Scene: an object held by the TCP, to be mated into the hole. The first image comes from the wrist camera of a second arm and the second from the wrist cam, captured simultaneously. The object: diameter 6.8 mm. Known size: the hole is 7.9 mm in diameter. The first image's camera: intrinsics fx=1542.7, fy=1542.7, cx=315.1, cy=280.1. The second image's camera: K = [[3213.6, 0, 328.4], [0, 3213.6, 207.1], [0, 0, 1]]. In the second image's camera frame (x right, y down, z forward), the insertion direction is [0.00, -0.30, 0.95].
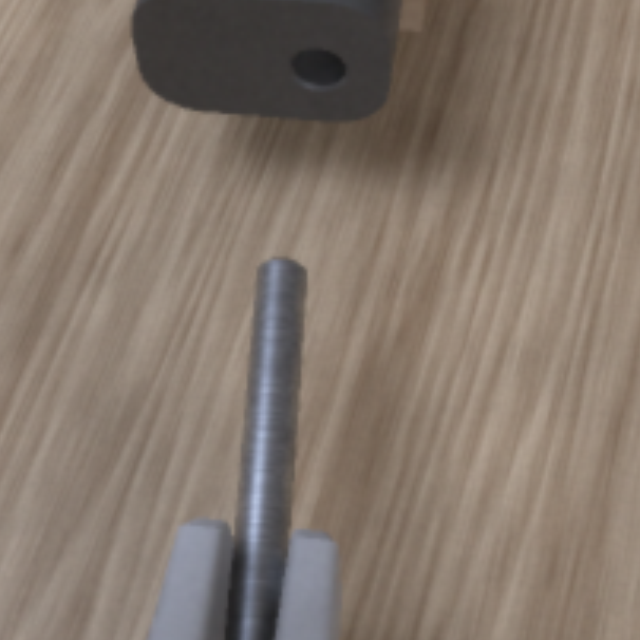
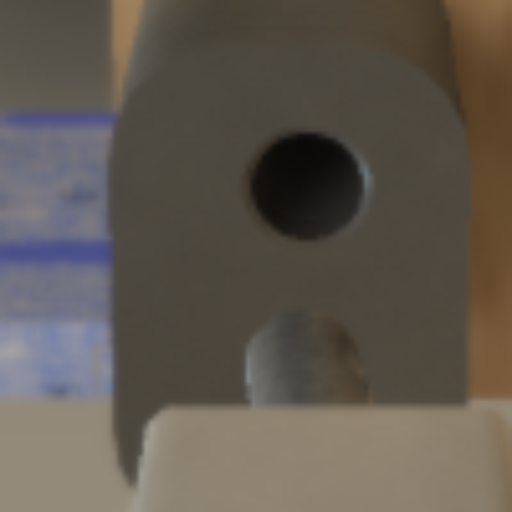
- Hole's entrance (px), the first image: (318, 70)
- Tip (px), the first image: (282, 267)
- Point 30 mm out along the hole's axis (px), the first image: (288, 236)
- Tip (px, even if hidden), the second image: (300, 361)
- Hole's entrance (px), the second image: (307, 189)
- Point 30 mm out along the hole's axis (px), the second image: (304, 332)
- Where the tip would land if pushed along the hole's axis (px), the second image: (304, 189)
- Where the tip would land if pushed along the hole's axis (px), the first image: (318, 69)
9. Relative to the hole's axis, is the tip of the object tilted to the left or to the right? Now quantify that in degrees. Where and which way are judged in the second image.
Left, 4°
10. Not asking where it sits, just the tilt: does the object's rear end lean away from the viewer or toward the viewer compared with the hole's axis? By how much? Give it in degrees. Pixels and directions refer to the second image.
Toward, 4°
